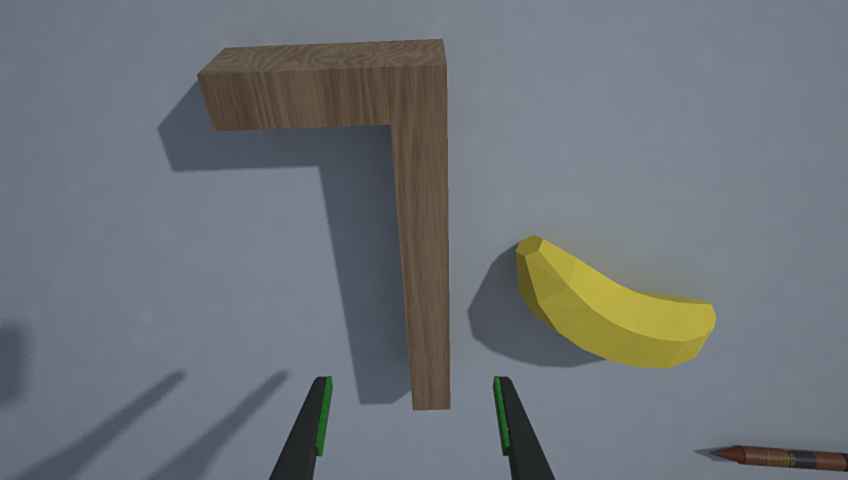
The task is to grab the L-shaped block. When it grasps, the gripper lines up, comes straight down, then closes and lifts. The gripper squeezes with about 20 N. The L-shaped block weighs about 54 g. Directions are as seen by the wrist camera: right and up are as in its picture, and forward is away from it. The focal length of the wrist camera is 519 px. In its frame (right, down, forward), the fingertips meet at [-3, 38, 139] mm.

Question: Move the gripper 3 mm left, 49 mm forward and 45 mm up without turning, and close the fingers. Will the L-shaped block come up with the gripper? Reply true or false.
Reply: true
